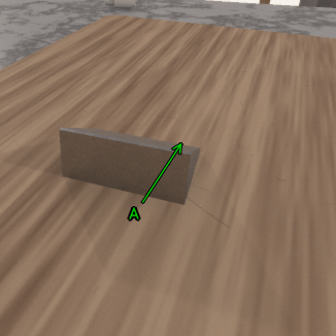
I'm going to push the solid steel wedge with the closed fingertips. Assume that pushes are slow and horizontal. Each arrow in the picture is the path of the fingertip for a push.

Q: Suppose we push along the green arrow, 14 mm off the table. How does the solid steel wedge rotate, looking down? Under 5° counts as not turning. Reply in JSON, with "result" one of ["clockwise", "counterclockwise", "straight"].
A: {"result": "counterclockwise"}
